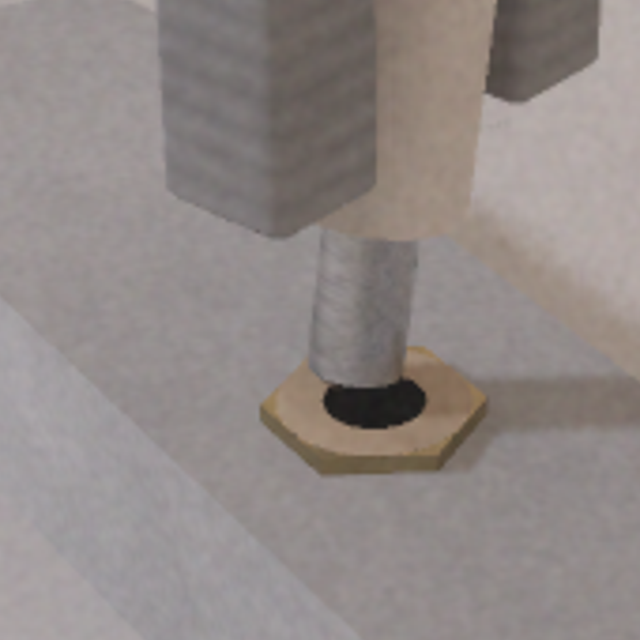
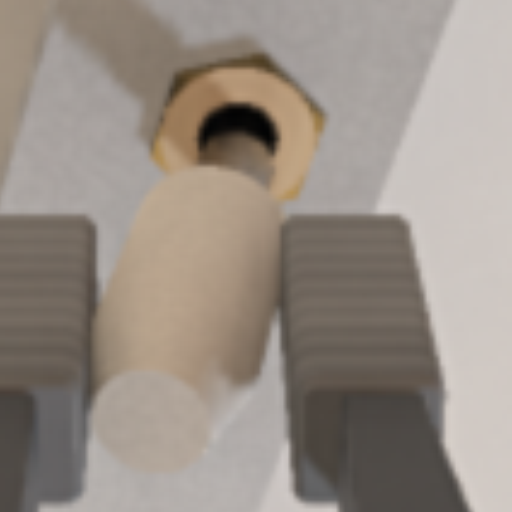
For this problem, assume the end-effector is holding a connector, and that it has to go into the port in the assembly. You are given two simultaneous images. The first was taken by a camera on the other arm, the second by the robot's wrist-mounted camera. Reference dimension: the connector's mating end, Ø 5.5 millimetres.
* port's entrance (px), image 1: (374, 400)
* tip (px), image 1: (354, 378)
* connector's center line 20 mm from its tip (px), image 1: (392, 50)
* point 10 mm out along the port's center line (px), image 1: (374, 251)
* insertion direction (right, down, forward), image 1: [-0.09, 0.83, 0.55]
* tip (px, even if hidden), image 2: (237, 163)
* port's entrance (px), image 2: (237, 139)
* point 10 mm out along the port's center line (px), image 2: (241, 204)
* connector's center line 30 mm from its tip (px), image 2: (159, 397)
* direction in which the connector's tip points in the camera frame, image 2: [0.17, -0.39, 0.90]
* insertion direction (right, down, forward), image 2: [0.00, -0.39, 0.92]
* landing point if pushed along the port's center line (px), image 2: (237, 158)
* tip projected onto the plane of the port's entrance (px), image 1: (354, 391)

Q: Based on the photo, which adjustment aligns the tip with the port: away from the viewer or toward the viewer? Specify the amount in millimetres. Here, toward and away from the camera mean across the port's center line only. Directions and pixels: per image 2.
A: toward, 1.5 mm

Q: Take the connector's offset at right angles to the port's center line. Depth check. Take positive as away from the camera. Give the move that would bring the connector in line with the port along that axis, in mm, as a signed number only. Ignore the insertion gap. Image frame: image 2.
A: -1.5

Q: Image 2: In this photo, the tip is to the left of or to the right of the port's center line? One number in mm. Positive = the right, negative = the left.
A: -0.1

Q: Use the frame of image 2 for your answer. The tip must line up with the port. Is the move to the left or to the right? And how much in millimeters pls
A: right, 0.1 mm

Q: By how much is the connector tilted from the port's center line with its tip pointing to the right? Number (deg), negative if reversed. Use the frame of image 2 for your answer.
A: 10

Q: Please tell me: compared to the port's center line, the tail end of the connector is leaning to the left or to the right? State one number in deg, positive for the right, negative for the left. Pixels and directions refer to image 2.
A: -10
